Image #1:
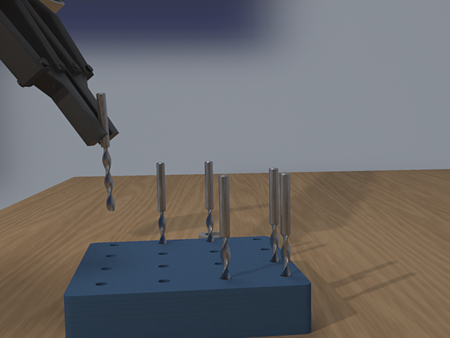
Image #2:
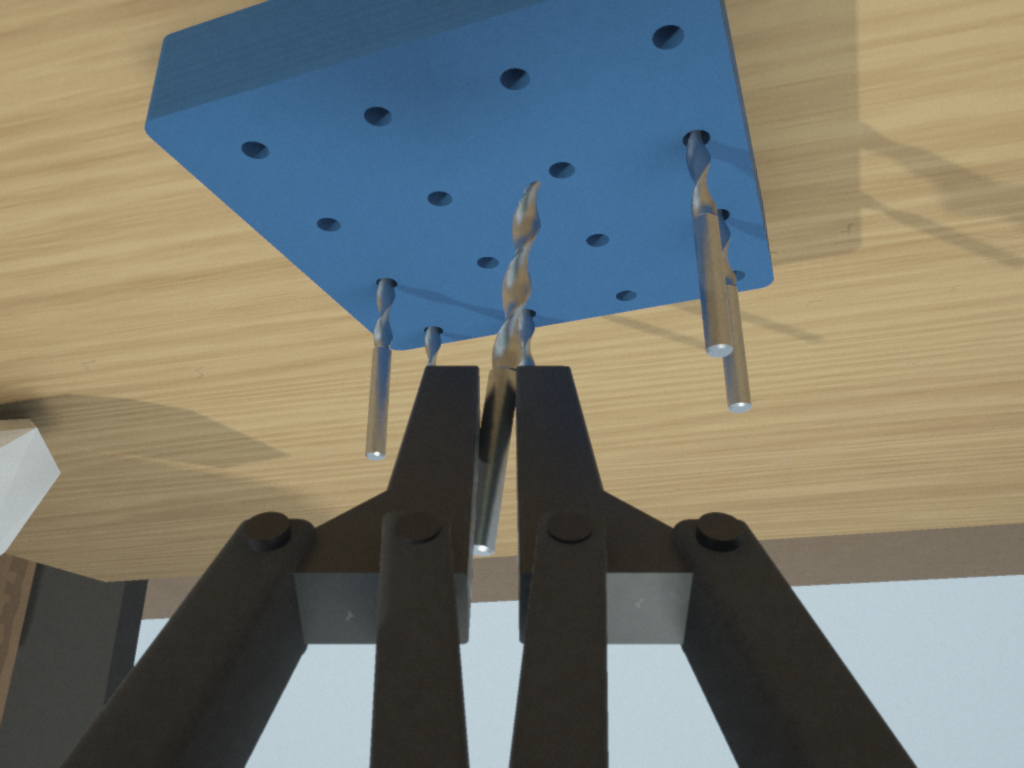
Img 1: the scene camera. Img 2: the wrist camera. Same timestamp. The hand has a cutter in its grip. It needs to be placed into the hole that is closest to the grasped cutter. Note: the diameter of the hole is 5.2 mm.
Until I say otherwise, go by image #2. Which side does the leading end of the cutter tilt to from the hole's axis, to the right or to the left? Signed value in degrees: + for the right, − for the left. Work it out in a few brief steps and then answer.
Leading end at (532, 188)
50 mm back along its center line: (488, 483)
If it were straight, that would be at (535, 485)
The difference has a component of 47.8 px to the left
At about 7.22 px/mm, that's 47.8 / 7.22 = 6.6 mm
Its back end leans asin(6.6 / 50) = 8° that way, so its leading end points to the right
Answer: 8
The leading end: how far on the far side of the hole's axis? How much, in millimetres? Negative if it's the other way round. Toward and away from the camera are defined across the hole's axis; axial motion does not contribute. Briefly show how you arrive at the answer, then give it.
Image #2: leading end at (532, 188), hole at (515, 79)
Image #1: leading end at (111, 210), hole at (110, 255)
Let g be the gap along the axis, d the offset away from image #2's camera, and s the offset to the right in image #2
s ≈ 2.7 mm
In image #2 it looks 16.6 mm out along the axis: 0.73 g + 0.69 d - 0.01 s = 16.6
In image #1 it looks 23.0 mm out along the axis: 0.98 g - 0.09 d + 0.2 s = 23.0
Solving: g = 22.9 mm, d = -0.1 mm
Answer: -0.1
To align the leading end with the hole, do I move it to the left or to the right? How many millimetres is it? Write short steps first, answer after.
Leading end at (532, 188), hole at (515, 79)
Gap along the axis ≈ 23.0 mm
Pushed straight in, it lands at (530, 78)
Its miss has a component of 15.7 px to the right
Scale that way ≈ 5.8 px/mm
Offset = 15.7 / 5.8 = 2.7 mm
Answer: Left, 2.7 mm
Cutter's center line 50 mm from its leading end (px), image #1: (102, 112)
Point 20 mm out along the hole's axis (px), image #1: (109, 217)
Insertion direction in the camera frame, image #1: [0.02, 1.00, 0.09]
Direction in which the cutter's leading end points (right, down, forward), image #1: [0.05, 0.98, 0.22]
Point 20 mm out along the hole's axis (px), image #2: (515, 173)
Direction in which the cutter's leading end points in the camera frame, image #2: [0.13, -0.91, 0.40]
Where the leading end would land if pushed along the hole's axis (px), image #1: (112, 254)
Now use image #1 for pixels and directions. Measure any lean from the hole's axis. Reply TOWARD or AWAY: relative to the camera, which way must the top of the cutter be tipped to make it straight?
AWAY
